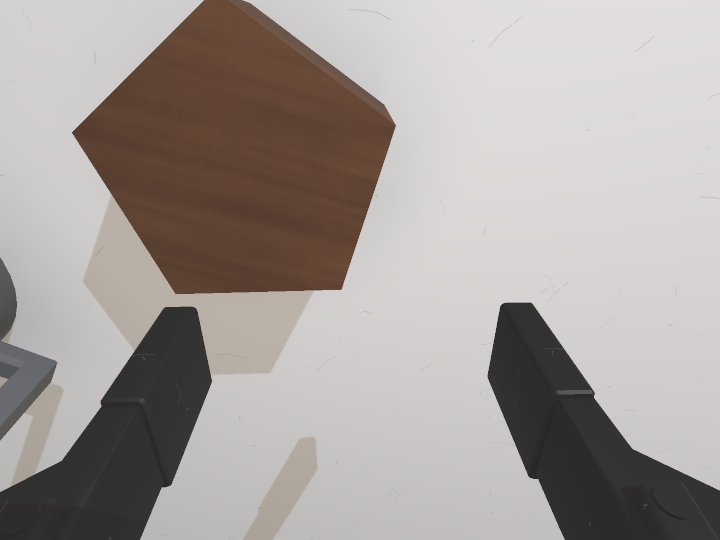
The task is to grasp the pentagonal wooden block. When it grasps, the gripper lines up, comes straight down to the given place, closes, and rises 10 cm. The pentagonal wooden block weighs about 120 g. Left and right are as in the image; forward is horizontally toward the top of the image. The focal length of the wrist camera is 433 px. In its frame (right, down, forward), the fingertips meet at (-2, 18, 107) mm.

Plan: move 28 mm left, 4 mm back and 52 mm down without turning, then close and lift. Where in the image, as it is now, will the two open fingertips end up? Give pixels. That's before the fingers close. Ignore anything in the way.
(169, 264) and (369, 262)

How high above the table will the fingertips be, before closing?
22 mm

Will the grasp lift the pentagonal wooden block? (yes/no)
yes

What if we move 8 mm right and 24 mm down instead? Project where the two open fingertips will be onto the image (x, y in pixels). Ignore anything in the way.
(257, 294) and (495, 291)

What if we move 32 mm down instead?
(236, 282) and (464, 279)
